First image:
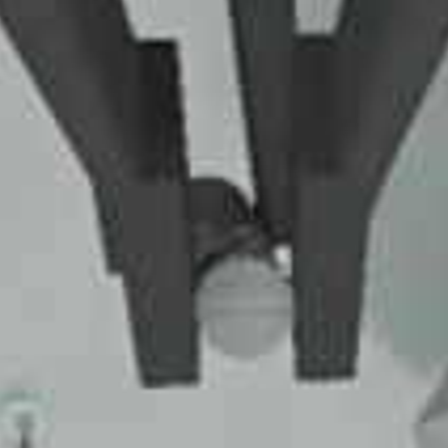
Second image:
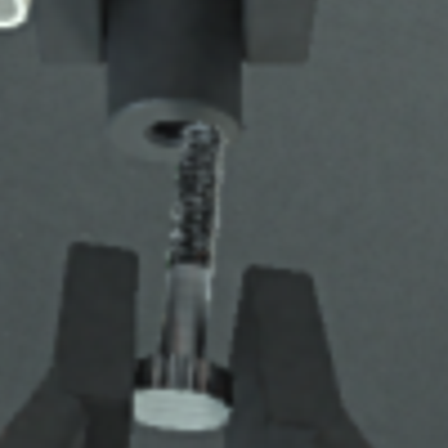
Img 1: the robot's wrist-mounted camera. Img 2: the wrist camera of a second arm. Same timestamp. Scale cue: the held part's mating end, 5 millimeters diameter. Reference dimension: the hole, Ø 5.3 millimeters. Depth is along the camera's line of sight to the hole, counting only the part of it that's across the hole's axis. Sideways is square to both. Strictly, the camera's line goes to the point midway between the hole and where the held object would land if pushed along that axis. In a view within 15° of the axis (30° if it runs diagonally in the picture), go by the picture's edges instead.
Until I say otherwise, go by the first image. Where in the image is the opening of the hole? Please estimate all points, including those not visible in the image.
(221, 272)
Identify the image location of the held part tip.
(242, 246)
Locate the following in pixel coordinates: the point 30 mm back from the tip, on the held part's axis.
(245, 303)
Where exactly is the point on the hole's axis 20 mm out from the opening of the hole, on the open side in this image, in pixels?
(236, 316)
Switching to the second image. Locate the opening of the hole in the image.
(174, 133)
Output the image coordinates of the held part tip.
(203, 134)
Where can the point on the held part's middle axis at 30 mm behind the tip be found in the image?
(177, 386)
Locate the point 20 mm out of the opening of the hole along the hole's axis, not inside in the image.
(174, 300)
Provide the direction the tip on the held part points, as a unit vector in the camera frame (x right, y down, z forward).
[0.09, -0.94, 0.32]
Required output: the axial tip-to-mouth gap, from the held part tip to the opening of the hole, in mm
1.8 mm
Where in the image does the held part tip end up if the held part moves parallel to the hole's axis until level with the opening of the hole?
(203, 119)
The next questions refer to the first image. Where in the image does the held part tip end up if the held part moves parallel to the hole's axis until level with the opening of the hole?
(241, 242)
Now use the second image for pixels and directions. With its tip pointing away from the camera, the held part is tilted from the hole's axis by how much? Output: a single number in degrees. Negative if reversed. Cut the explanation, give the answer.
3
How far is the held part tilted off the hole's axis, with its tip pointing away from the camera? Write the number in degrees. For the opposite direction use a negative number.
3
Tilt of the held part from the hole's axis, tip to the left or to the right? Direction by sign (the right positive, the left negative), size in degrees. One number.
5
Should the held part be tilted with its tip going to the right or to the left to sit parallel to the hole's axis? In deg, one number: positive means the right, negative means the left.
-5
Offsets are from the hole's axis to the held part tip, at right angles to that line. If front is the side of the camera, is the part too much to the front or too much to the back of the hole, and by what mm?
Too much to the front, 3.4 mm.
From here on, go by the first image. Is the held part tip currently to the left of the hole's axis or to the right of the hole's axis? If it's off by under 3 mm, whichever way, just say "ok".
right
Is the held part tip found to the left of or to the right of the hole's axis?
right
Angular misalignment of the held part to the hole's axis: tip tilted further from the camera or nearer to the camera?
further
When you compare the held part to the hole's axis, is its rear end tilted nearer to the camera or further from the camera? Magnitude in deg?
nearer, 4°
